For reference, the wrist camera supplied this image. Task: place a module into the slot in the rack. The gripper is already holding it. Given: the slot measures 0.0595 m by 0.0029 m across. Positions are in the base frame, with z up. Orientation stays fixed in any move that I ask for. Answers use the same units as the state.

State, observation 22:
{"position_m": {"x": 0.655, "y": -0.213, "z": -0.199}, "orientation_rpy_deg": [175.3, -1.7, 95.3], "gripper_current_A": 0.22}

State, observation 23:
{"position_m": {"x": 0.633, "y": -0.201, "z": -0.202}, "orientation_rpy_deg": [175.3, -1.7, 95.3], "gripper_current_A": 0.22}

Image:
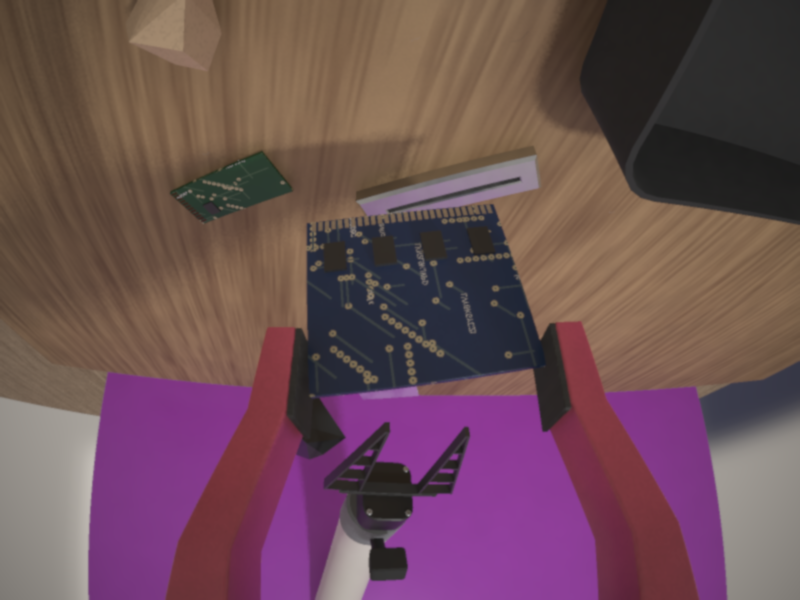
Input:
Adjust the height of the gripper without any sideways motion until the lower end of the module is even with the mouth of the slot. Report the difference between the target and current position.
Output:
{"x": 0.000, "y": 0.000, "z": -0.039}
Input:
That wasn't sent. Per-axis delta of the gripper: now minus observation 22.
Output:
{"x": -0.022, "y": 0.012, "z": -0.003}
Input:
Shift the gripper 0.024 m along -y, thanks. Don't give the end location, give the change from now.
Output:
{"x": 0.000, "y": -0.024, "z": 0.000}
